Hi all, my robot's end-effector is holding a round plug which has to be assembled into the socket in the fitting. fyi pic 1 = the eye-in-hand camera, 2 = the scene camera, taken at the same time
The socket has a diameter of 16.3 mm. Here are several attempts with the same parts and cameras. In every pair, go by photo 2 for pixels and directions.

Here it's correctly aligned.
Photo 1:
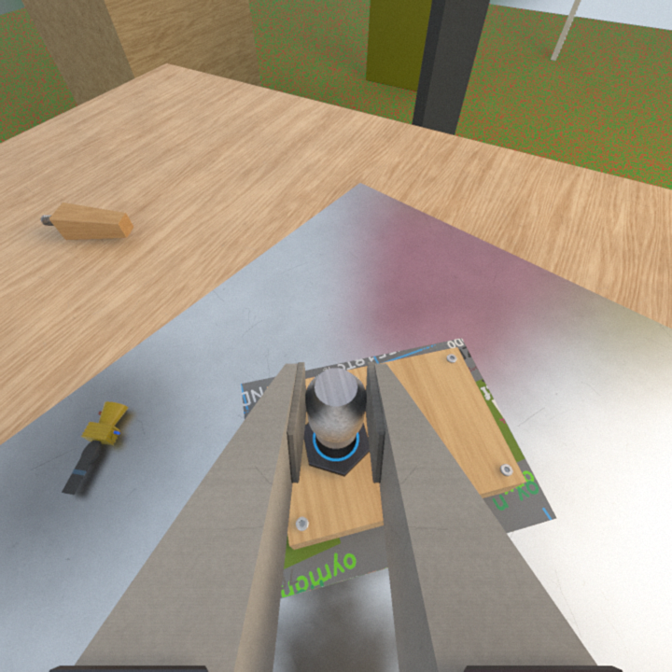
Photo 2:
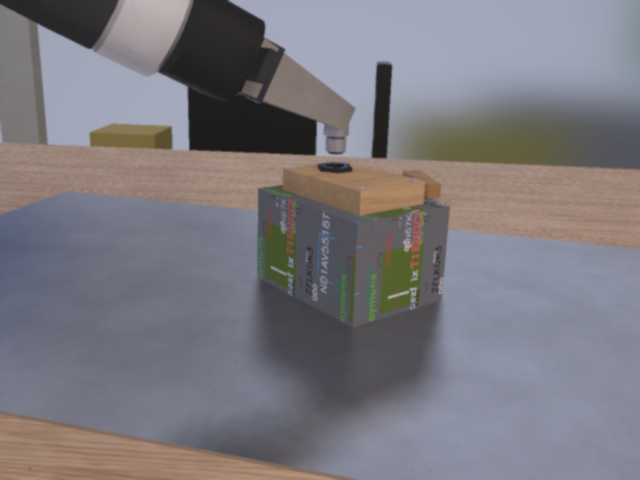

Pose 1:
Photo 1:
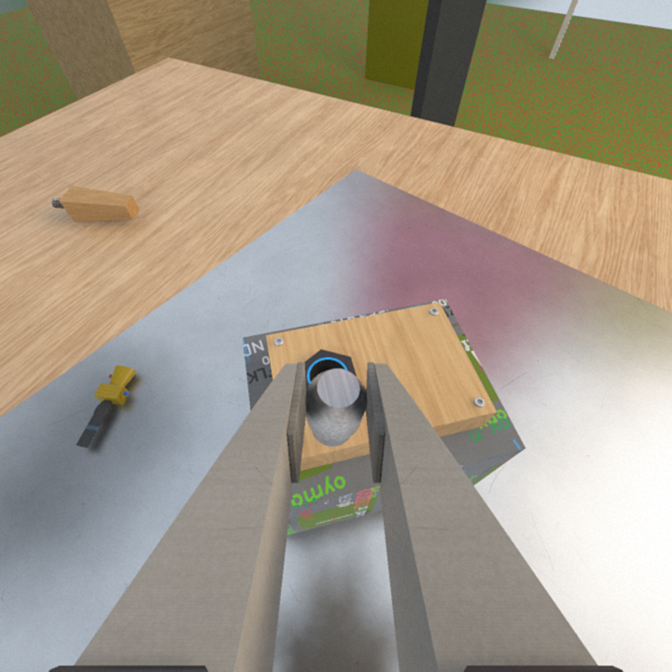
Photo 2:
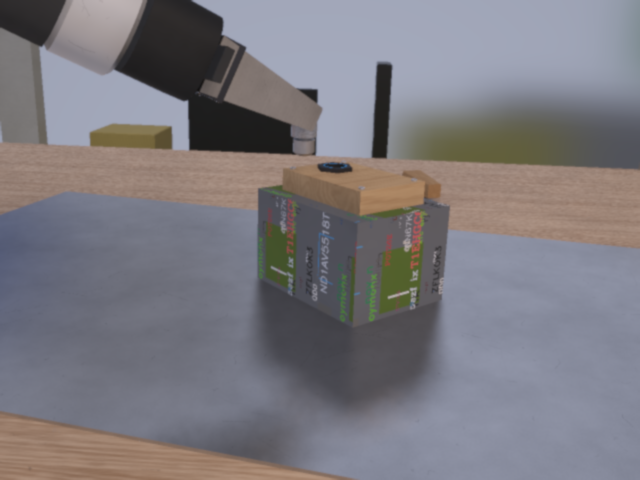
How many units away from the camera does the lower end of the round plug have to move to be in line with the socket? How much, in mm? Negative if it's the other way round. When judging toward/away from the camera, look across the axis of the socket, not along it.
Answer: 13
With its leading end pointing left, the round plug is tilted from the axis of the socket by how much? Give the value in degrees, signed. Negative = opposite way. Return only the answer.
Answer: -0.1
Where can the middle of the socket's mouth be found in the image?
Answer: (335, 165)

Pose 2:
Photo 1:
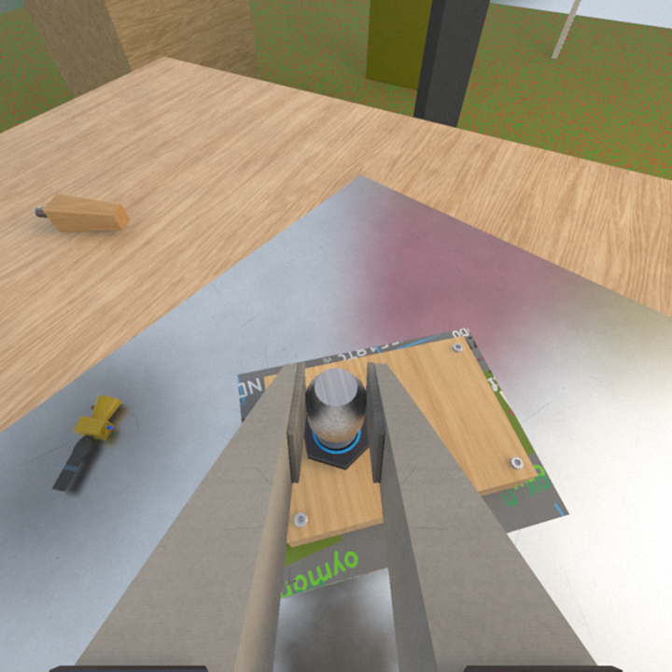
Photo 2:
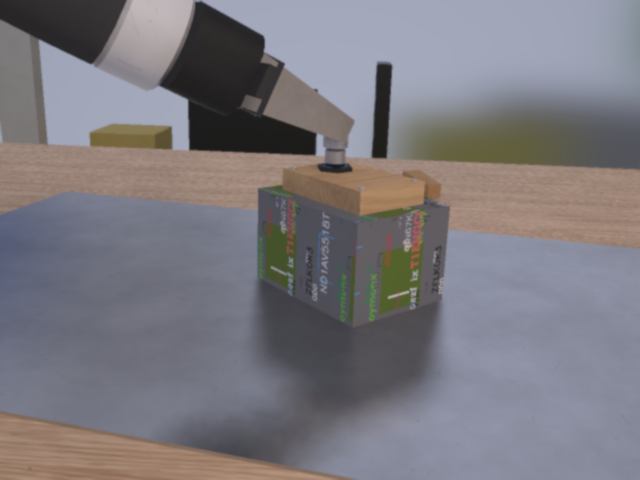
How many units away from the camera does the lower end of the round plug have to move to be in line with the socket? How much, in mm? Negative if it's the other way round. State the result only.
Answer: 0
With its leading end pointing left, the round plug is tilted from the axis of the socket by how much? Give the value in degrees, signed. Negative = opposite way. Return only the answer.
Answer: 0.0
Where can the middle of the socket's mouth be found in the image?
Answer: (335, 165)
